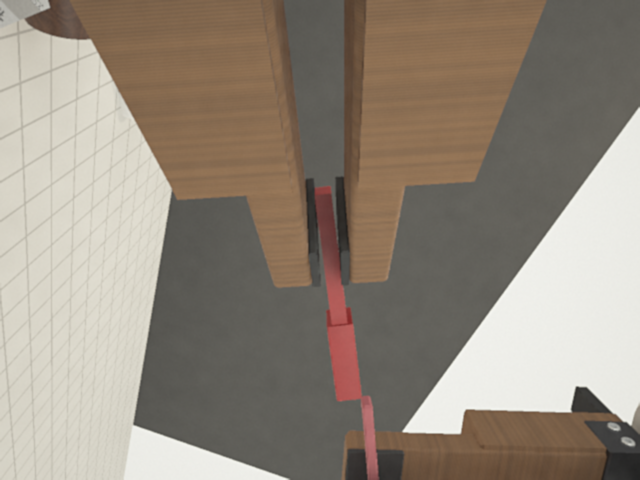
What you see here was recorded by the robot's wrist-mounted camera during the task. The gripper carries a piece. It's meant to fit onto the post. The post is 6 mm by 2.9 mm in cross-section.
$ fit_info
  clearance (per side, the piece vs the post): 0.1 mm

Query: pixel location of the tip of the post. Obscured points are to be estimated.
(366, 400)

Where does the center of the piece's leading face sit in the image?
(348, 389)

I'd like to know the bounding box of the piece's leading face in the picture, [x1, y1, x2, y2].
[335, 377, 361, 401]

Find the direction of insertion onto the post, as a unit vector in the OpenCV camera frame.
[0.10, 0.96, 0.27]

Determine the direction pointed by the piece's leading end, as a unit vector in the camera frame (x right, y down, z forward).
[0.13, 0.94, 0.31]

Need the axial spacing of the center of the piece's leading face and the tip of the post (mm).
6.0 mm

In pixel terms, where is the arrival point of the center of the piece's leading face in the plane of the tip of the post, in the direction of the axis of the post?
(350, 407)

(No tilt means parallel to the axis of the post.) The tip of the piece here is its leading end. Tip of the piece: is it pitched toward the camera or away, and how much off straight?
Away, 3.0°

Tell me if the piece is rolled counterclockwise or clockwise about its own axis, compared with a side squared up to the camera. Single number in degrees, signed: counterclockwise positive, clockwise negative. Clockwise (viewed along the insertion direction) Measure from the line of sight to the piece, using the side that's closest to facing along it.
-1.2

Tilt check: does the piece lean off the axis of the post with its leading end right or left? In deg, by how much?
Right, 1.4 degrees

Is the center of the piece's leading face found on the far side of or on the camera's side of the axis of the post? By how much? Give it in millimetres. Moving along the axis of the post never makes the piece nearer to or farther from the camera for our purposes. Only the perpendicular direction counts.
Camera's side, 2.8 mm

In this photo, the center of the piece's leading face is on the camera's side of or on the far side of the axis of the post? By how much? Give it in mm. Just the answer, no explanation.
Camera's side, 2.8 mm
